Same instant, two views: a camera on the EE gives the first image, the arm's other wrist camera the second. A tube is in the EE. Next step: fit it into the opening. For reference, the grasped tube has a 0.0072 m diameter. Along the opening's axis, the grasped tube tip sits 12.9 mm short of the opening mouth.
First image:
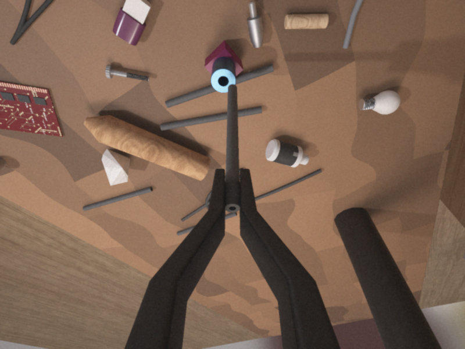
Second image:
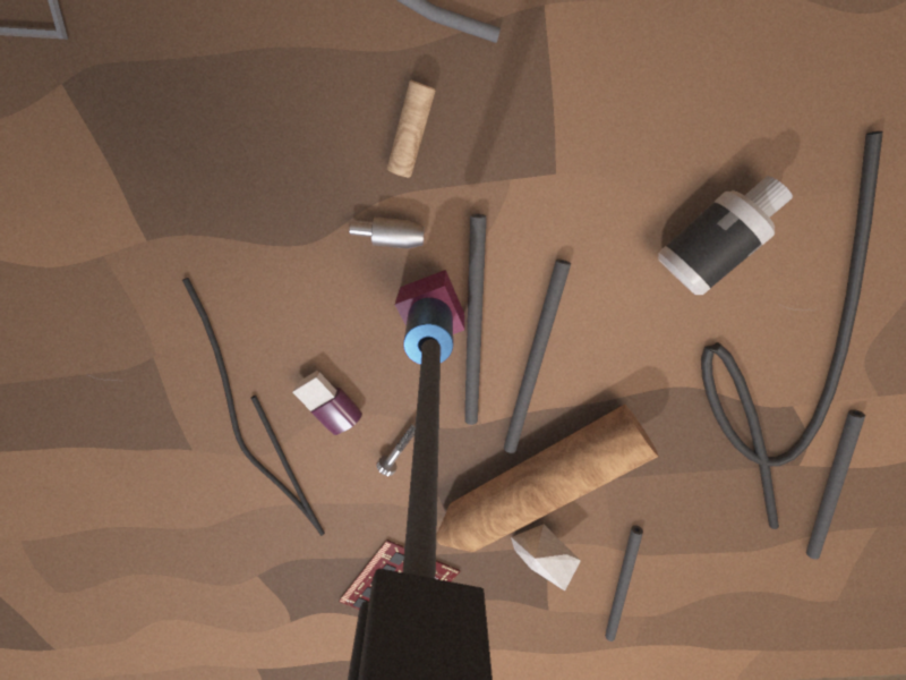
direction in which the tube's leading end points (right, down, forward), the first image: [0.00, -0.73, 0.68]
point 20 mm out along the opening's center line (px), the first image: (222, 93)
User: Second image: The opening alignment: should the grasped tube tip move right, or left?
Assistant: left
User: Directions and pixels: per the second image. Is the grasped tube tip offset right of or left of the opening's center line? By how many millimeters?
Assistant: 1.2 mm right
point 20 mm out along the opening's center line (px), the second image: (426, 374)
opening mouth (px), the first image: (223, 81)
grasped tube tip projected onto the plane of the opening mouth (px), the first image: (232, 80)
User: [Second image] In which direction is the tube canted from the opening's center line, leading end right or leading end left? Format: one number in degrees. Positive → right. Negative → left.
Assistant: 0
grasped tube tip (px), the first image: (232, 88)
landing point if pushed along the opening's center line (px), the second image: (432, 330)
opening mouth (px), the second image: (428, 345)
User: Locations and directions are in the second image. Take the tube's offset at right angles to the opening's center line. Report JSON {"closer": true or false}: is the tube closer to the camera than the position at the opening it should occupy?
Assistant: {"closer": true}
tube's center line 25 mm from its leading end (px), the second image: (429, 388)
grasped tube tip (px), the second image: (431, 347)
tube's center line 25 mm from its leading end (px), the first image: (232, 106)
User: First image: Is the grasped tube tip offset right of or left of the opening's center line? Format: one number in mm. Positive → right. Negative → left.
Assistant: 7.4
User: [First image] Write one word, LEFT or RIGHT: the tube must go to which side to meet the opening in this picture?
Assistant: LEFT
